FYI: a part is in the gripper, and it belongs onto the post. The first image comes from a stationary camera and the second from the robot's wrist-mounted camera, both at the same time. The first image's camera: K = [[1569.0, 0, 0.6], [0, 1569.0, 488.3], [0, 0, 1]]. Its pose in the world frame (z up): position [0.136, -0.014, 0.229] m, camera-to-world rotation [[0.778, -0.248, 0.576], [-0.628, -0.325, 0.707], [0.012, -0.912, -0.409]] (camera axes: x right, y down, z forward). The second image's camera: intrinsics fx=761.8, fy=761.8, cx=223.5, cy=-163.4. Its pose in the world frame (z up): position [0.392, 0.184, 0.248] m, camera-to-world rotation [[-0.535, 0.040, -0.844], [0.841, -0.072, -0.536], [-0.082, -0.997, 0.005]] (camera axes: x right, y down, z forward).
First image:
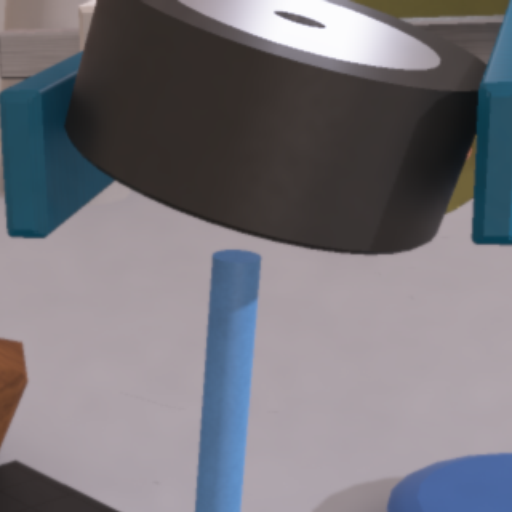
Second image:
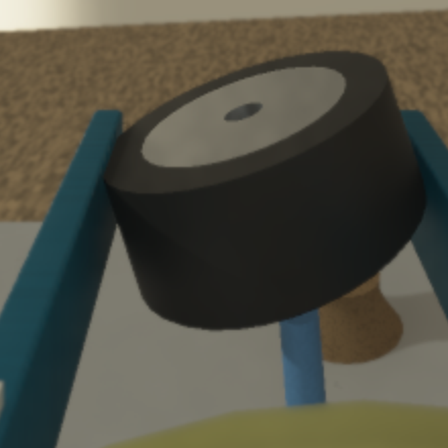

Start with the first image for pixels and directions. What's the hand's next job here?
Swing the part's top 13° to the left and 3° away from the viewer, pivoting on its bottom. Shift the part 0.7 mm to the left and 3.7 mm away from the viewer. Then slide it straight on.
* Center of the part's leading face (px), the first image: (248, 176)
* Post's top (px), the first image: (236, 256)
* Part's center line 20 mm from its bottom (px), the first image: (299, 20)
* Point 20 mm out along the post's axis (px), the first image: (248, 102)
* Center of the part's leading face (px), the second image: (282, 229)
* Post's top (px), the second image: (298, 311)
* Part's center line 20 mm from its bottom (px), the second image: (243, 112)
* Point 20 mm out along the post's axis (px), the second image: (288, 186)
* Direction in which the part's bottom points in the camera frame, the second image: [0.32, 0.95, -0.02]
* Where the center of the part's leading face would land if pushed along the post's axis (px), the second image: (288, 299)
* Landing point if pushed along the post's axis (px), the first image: (242, 264)
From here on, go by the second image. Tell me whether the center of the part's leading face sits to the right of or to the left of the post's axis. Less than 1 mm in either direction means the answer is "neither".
Left
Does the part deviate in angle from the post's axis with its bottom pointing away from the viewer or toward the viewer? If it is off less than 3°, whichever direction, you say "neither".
neither
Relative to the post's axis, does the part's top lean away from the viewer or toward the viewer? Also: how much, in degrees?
0°
